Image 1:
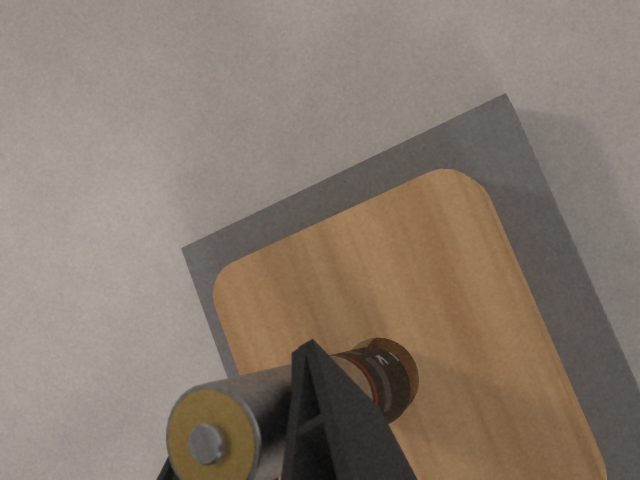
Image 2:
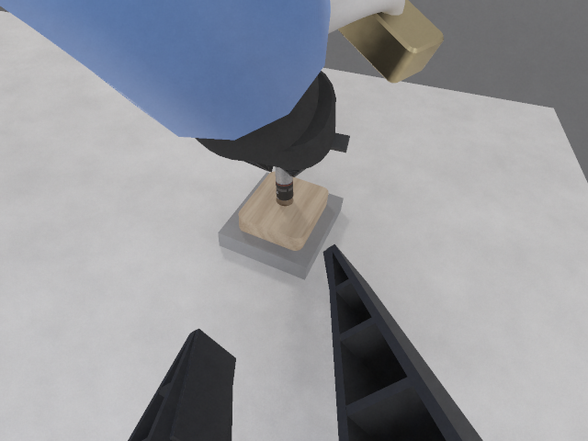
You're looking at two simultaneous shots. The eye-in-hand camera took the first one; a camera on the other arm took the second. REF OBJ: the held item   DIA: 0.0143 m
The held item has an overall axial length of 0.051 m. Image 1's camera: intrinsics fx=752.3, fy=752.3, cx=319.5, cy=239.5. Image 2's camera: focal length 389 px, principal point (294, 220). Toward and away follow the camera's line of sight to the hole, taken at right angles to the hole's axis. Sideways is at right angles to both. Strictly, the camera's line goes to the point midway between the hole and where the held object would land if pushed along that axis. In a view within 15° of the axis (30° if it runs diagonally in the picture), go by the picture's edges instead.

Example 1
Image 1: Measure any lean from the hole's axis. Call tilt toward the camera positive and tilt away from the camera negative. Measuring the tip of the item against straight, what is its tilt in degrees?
+6°

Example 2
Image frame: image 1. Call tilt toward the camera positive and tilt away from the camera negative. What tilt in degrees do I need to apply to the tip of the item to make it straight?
-6°

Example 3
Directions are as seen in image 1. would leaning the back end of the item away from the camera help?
no

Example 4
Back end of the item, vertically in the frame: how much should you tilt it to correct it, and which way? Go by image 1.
4°, down

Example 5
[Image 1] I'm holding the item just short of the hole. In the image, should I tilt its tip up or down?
Up

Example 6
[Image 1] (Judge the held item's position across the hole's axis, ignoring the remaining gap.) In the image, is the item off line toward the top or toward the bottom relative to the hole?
Toward the bottom
